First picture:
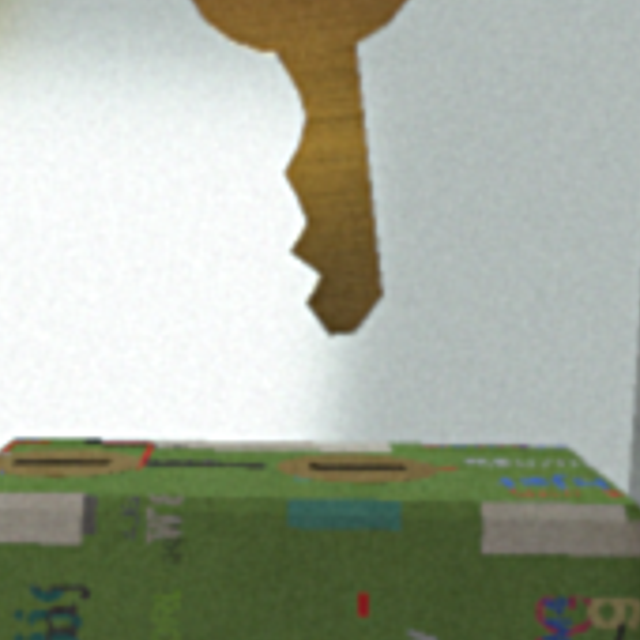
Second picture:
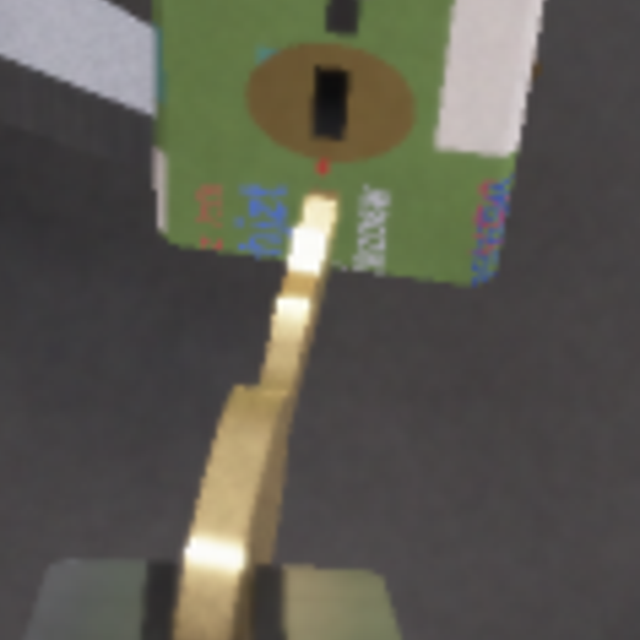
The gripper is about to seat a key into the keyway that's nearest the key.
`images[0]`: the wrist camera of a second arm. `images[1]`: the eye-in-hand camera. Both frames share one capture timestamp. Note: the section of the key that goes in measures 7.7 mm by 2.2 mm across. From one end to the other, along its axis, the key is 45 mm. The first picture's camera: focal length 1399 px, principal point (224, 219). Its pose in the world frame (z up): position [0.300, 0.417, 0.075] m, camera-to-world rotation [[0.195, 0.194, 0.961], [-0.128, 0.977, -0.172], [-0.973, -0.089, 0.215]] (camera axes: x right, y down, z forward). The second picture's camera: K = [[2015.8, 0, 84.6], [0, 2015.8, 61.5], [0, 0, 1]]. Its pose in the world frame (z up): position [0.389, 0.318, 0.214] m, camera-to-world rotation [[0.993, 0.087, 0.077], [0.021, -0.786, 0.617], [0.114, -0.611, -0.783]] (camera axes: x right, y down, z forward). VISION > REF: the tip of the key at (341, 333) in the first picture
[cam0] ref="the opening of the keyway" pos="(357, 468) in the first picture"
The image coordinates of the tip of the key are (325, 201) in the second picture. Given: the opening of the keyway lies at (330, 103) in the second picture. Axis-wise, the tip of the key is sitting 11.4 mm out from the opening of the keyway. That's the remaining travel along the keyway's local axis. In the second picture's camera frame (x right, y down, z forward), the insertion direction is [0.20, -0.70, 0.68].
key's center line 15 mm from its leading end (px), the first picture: (323, 160)
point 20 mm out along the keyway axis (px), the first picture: (359, 234)
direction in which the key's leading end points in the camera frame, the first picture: [0.11, 0.99, 0.05]
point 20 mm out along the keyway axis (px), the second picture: (297, 299)
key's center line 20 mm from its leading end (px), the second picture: (275, 394)
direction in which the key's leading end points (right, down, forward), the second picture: [0.26, -0.61, 0.75]
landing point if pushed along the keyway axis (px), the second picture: (343, 93)
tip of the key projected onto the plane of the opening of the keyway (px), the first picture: (340, 465)

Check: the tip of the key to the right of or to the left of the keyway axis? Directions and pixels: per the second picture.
right

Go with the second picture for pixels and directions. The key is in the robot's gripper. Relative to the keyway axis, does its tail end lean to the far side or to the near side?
near side

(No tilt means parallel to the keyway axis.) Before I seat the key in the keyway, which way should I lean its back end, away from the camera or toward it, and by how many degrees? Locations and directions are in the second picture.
Away from the camera, by 7 degrees.

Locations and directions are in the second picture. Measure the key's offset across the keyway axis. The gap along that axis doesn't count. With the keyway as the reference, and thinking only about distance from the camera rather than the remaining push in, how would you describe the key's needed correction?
Further from the camera

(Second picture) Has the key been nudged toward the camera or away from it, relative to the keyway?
Toward it

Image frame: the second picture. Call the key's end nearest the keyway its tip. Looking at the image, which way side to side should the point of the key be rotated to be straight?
Left

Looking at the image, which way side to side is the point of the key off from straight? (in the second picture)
Right
